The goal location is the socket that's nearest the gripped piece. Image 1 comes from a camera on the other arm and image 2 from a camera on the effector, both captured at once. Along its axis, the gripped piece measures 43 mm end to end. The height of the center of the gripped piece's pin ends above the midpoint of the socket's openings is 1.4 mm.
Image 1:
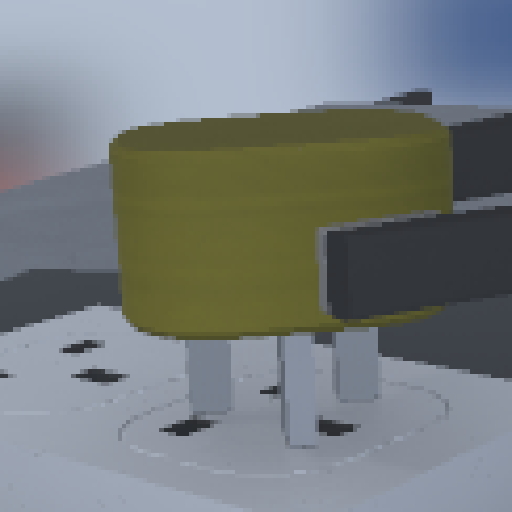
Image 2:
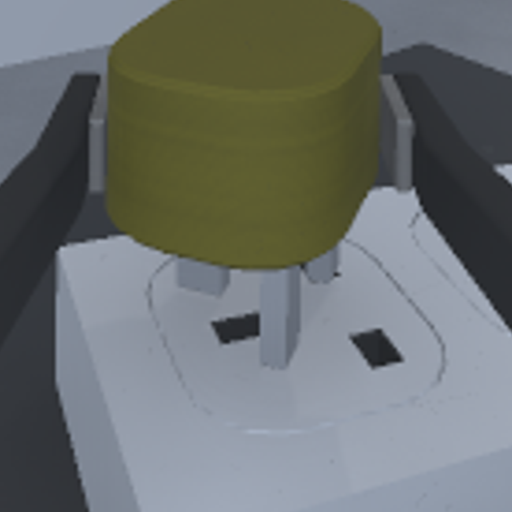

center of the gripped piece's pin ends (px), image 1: (293, 423)
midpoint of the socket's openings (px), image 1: (285, 417)
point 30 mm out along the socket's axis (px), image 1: (274, 219)
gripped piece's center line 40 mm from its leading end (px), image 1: (278, 147)
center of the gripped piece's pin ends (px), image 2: (246, 297)
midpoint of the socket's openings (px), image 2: (289, 316)
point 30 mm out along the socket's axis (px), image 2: (293, 127)
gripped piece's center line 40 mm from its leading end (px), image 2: (250, 47)
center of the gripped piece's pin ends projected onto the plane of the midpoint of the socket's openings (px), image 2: (245, 306)
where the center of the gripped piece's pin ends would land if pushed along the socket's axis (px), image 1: (293, 432)
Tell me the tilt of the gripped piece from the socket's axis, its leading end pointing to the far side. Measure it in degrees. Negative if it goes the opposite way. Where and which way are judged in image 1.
0
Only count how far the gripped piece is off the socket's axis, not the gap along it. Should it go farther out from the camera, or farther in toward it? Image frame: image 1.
Farther out from the camera, 7 mm.
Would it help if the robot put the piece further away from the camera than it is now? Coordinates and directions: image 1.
Yes
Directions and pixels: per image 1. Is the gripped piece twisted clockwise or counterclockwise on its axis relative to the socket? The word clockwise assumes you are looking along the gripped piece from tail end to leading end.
clockwise
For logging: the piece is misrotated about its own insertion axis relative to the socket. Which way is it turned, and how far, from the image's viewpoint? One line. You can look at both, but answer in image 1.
clockwise 41 degrees
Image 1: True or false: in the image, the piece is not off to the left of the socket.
True
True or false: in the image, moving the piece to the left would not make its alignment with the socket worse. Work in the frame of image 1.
True
